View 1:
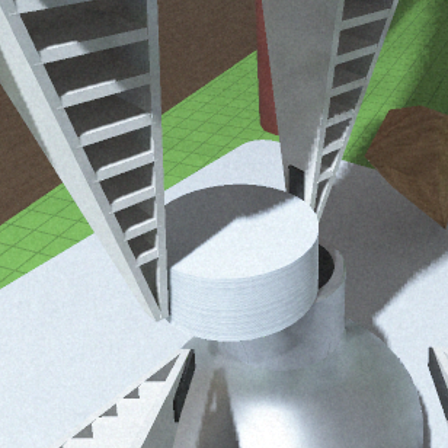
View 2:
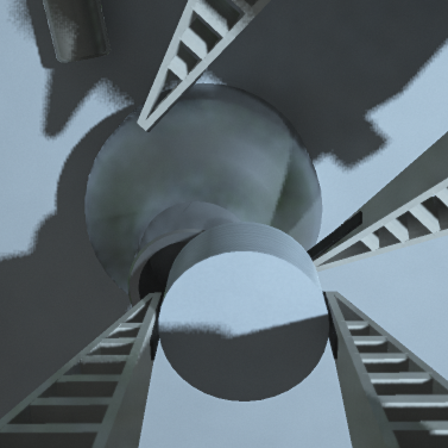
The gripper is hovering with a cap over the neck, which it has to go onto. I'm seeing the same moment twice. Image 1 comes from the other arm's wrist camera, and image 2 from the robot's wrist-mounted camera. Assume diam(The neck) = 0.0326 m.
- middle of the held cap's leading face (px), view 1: (237, 285)
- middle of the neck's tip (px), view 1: (280, 265)
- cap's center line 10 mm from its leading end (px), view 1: (234, 251)
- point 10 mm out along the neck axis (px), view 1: (279, 231)
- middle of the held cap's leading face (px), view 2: (243, 292)
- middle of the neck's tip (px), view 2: (191, 289)
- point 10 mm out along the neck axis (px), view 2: (188, 310)
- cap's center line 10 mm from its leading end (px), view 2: (243, 313)
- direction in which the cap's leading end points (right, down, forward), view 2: [0.01, -0.29, 0.96]
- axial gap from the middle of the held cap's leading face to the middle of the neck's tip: 0.1 mm
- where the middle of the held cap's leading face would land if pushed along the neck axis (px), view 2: (243, 291)
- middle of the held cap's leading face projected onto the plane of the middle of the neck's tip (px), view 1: (237, 286)
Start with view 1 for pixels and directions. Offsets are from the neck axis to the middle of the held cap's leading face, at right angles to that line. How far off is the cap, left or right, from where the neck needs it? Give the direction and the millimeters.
10.8 mm left
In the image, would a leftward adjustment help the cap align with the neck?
No
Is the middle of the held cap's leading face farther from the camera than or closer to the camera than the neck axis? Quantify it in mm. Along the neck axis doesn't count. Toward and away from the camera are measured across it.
7.5 mm closer
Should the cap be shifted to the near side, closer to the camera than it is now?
No
